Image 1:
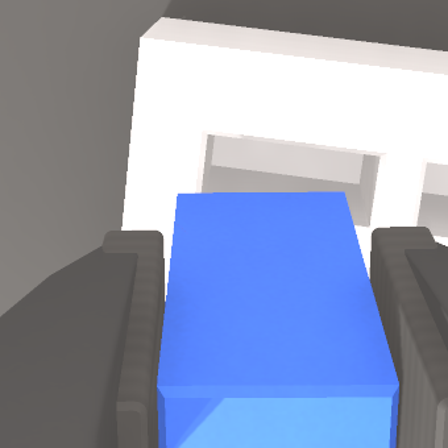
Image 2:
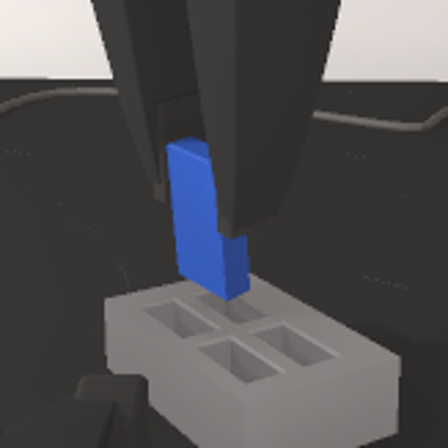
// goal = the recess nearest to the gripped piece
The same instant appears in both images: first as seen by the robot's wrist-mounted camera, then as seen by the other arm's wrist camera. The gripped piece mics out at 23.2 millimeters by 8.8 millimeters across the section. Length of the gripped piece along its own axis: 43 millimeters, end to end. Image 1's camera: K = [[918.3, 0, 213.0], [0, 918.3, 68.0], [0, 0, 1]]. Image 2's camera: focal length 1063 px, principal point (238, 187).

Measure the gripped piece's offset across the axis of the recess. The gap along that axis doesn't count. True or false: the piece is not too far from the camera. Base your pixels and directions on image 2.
False
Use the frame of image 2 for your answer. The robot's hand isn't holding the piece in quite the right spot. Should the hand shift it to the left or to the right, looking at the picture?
It should shift it to the right.
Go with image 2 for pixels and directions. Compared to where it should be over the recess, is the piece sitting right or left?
left
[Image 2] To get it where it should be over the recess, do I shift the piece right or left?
right
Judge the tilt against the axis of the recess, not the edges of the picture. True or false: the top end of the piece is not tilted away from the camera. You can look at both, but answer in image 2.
True
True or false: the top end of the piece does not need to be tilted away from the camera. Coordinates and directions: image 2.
False
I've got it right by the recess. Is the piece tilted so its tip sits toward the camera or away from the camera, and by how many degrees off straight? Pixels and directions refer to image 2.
Tip away from the camera, 8°
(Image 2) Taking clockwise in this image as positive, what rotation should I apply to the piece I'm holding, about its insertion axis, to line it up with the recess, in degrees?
+7°
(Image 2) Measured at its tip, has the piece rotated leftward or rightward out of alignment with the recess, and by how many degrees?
Rightward, 4°
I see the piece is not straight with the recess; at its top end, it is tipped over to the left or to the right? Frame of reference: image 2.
It is tipped to the left.
